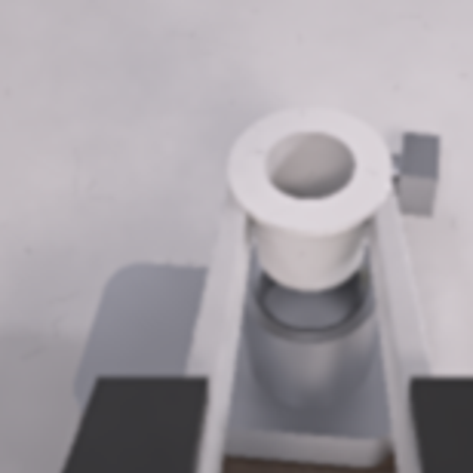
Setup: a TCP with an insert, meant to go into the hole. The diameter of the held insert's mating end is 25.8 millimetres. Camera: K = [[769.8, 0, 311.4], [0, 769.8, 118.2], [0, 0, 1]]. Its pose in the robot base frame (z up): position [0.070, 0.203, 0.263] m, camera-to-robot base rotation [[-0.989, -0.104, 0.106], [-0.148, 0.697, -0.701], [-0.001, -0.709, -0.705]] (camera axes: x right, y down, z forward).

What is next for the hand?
It's lined up and straight, so slide it straight in.

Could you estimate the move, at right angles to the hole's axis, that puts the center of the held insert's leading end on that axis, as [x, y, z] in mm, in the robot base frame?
[0.0, 0.0, 0.0]

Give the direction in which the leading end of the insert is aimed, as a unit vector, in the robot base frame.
[0.00, 0.00, -1.00]
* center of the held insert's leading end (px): [310, 243]
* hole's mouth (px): [310, 278]
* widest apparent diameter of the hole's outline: 103 px
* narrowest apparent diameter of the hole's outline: 88 px
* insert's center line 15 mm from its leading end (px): [310, 204]
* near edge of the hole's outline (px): [310, 324]
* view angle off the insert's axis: 35.9 degrees
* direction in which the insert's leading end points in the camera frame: [0.00, 0.71, 0.71]
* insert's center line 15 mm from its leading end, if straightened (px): [310, 204]
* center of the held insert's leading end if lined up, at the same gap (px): [310, 243]
